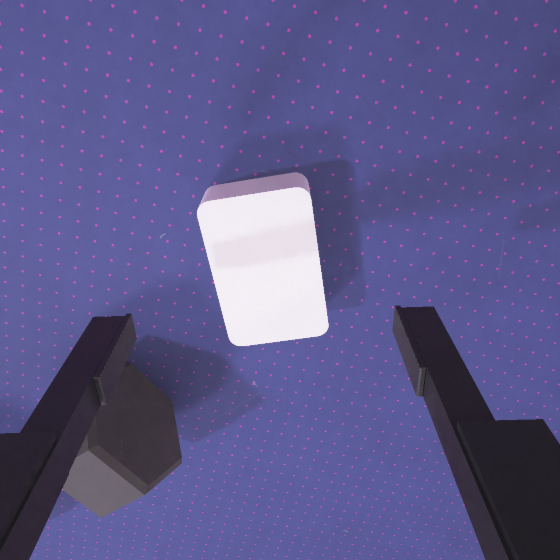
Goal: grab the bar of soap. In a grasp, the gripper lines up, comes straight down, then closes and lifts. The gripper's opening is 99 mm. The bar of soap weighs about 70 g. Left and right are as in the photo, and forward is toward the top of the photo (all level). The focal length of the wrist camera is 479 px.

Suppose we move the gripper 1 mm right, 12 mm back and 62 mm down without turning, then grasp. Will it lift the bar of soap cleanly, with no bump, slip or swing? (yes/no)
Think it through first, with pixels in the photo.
Open fingertips: (171, 277) and (366, 271)
Their height above the table: 5 mm
Way in: clear.
The fingers overlap it by 18 mm from their tips.
Width at the pads: 51 mm
Once gripped, the pads press on it about 5° from head-on.
Weight: about 70 g
Center of mass: (267, 262), 10 mm horizontally from the middle of where it's gripped
The pads can hold that.
Answer: yes

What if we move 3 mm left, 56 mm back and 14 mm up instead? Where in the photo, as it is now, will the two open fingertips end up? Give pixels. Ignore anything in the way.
(139, 457) and (378, 451)

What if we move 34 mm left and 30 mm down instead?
(74, 288) and (300, 281)

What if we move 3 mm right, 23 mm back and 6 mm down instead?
(154, 364) and (391, 357)

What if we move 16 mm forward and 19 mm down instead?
(141, 266) and (387, 258)

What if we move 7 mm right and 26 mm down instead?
(167, 291) and (397, 284)

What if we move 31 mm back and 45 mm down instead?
(167, 327) and (367, 321)
